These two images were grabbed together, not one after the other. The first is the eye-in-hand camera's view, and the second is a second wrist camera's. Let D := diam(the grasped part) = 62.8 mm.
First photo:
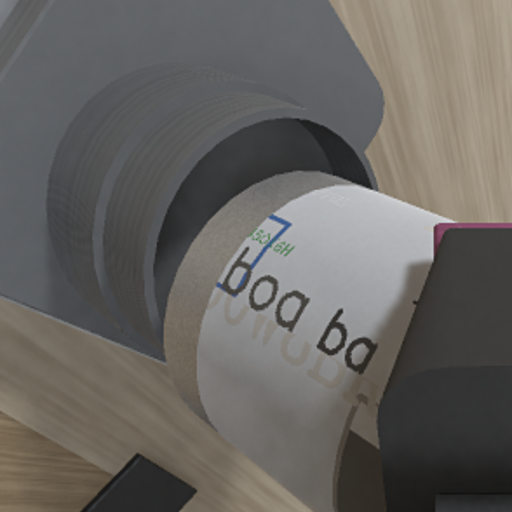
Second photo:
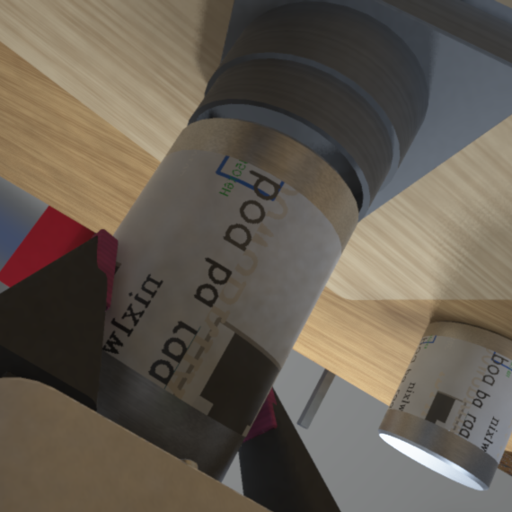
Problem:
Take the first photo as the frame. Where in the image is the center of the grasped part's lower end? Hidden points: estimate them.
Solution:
(288, 309)

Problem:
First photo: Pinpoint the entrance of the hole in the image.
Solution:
(282, 262)

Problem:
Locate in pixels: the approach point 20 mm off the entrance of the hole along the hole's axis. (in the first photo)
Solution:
(340, 294)

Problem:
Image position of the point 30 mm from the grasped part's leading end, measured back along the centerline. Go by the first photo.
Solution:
(381, 363)

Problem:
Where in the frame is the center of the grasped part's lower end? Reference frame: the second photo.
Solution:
(262, 184)

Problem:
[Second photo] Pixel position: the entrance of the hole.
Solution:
(268, 175)

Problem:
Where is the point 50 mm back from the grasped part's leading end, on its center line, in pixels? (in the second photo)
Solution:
(184, 315)

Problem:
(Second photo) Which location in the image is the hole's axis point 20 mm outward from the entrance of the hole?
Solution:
(240, 220)

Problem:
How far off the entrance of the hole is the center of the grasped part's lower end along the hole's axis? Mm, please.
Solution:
9.3 mm

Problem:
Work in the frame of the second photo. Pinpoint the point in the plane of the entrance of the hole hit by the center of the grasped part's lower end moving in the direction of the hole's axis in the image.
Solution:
(275, 162)

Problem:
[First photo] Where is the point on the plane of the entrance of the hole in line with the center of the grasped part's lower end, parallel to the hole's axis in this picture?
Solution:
(263, 294)

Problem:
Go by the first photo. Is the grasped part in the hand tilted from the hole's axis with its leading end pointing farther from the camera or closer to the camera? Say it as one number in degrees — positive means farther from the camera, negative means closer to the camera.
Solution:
1

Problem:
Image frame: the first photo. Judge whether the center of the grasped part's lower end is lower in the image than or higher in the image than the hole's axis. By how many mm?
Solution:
Lower, 8.8 mm

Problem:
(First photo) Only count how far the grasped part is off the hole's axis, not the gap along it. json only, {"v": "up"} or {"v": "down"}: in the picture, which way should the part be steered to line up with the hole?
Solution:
{"v": "up"}

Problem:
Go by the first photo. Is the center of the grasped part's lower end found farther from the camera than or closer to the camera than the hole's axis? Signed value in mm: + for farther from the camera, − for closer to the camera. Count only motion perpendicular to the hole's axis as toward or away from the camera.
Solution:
-0.5

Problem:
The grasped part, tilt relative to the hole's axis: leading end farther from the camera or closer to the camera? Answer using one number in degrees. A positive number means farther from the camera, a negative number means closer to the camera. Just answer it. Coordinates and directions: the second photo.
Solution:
-1

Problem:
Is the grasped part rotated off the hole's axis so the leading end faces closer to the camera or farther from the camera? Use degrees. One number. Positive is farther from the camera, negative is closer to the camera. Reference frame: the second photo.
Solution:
-1
